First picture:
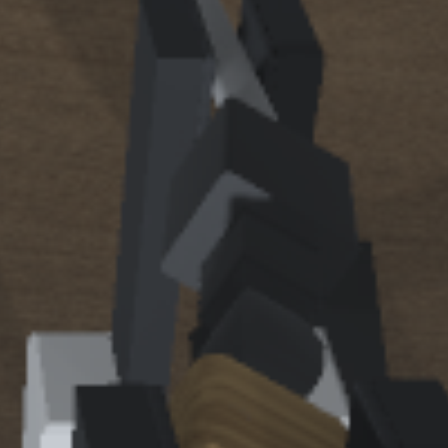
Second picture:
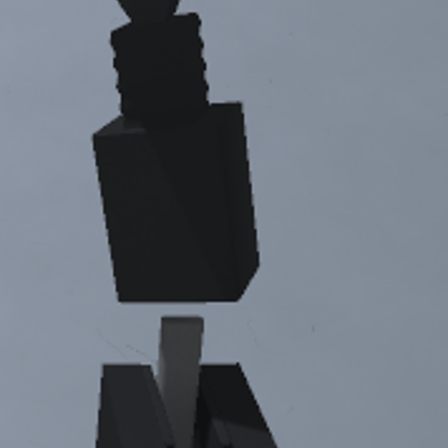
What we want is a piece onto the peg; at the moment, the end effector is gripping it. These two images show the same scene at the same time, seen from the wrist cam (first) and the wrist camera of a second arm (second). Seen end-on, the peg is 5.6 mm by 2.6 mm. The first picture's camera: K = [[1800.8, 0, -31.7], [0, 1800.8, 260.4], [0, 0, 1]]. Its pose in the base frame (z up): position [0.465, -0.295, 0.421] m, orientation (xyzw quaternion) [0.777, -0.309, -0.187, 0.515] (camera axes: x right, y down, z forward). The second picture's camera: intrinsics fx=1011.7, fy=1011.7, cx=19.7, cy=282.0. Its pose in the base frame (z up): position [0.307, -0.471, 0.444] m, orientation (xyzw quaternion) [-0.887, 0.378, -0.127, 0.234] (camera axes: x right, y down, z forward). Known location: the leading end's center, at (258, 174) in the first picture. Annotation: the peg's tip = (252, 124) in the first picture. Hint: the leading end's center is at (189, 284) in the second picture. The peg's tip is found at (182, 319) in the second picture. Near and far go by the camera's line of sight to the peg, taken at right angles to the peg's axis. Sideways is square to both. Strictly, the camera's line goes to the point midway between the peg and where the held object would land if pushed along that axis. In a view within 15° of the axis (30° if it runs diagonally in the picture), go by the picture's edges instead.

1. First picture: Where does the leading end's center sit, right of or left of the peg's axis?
Left
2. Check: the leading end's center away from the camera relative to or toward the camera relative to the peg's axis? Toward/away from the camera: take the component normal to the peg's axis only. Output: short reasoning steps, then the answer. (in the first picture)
The first picture: leading end at (258, 174), peg at (252, 124)
The second picture: leading end at (189, 284), peg at (182, 319)
Let g be the gap along the axis, d the offset away from the first picture's camera, and s the offset to the right in the first picture
s ≈ -1.6 mm
In the first picture it looks 5.2 mm out along the axis: 0.46 g + 0.89 d + 0.01 s = 5.2
In the second picture it looks 4.4 mm out along the axis: 0.92 g - 0.3 d + 0.26 s = 4.4
Solving: g = 6.1 mm, d = 2.7 mm
So: Away
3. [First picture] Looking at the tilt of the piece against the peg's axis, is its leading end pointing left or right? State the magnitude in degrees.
Right, 9 degrees
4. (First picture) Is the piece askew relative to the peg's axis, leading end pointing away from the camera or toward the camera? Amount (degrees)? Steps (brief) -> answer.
Leading end at (258, 174)
50 mm back along its center line: (259, 406)
If it were straight, that would be at (375, 440)
The difference has a component of 68.4 px toward the camera
At about 9.77 px/mm, that's 68.4 / 9.77 = 7.0 mm
Its back end leans asin(7.0 / 50) = 8° that way, so its leading end points away from the camera
So: Away, 8 degrees
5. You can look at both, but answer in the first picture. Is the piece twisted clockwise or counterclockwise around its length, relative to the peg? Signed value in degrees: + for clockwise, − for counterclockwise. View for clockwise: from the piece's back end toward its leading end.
28
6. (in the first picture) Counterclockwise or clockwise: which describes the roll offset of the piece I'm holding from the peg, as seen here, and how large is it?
Clockwise, 28°.
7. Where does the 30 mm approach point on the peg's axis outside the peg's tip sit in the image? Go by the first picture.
(313, 256)
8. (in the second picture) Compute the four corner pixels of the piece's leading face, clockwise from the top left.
(146, 268), (261, 265), (239, 303), (115, 304)
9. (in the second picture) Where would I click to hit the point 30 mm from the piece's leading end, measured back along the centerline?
(157, 45)
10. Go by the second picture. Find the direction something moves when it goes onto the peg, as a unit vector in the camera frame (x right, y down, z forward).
[-0.02, 0.93, 0.37]
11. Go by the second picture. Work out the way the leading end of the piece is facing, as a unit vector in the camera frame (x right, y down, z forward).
[0.18, 0.93, 0.32]
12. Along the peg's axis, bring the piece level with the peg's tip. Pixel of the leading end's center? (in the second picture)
(185, 329)
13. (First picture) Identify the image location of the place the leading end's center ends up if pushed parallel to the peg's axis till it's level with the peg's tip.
(248, 149)
